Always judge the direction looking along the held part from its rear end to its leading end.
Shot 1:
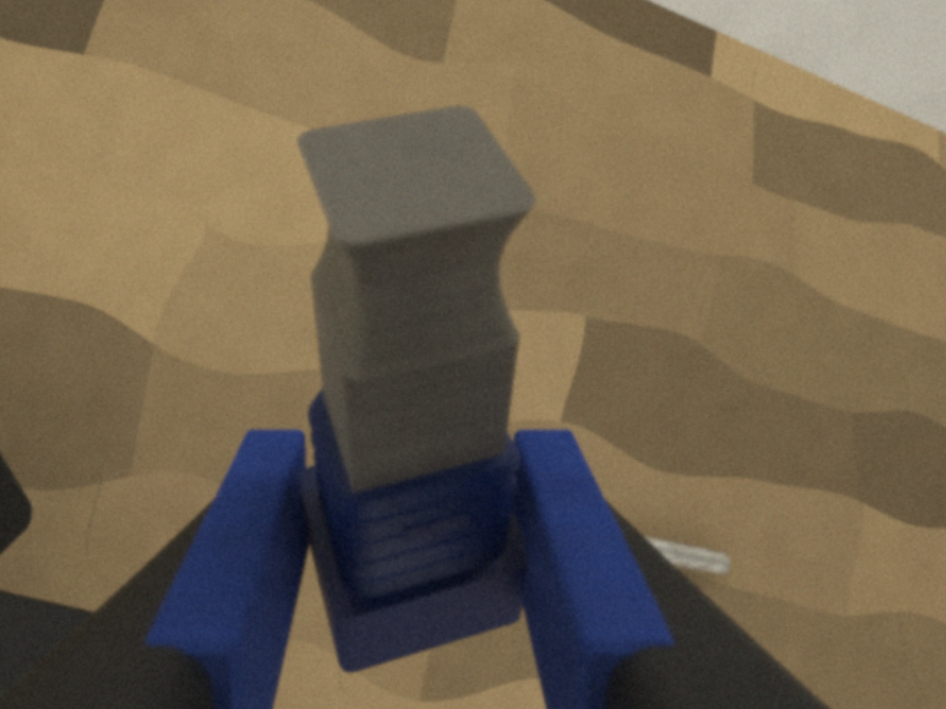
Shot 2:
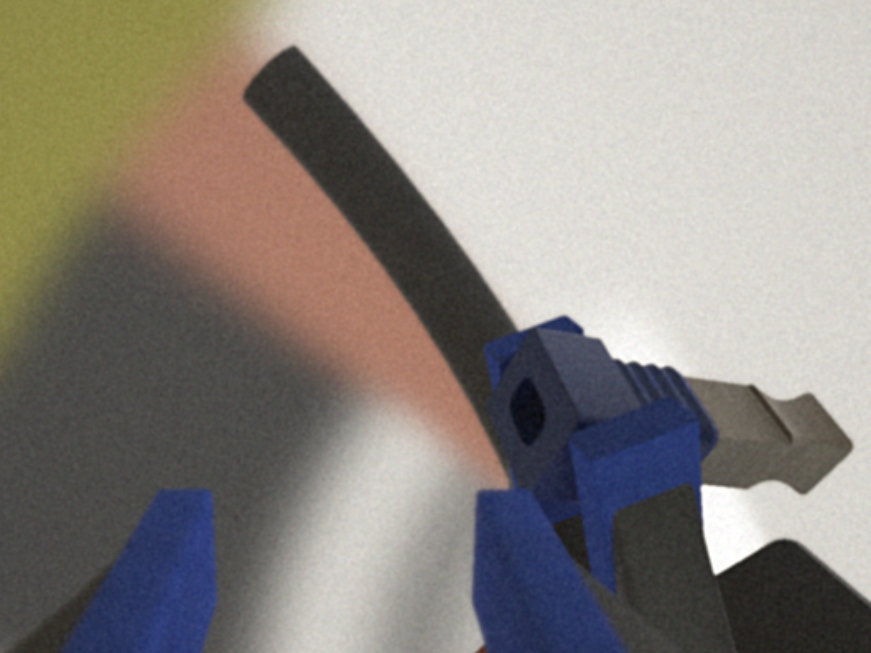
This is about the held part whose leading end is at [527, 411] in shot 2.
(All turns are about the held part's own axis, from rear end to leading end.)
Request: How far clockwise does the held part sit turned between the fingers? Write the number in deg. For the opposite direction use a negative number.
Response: -17
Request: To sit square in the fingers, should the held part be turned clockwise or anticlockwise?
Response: Clockwise
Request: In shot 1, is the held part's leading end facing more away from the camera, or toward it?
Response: Away
